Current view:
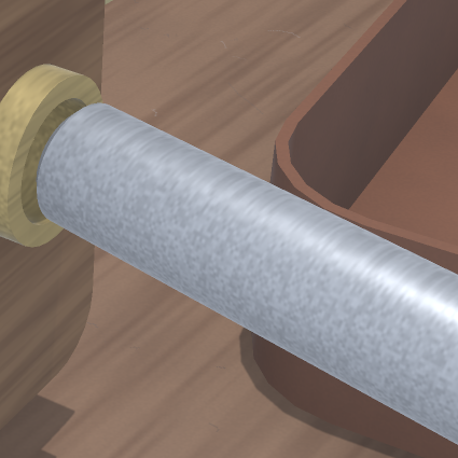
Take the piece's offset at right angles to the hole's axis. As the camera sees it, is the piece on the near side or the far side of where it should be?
the far side
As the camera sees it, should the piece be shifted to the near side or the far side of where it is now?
the near side
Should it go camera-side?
Yes.
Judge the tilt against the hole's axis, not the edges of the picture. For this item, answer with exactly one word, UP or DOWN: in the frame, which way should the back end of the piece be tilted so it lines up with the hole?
UP
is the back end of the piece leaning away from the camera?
no
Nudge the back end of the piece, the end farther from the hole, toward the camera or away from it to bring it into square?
Away from it
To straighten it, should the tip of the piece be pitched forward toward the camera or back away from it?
The tip should be pitched forward toward the camera.
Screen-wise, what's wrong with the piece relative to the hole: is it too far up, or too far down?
It's too far up on the screen.
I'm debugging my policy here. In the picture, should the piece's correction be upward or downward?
Downward
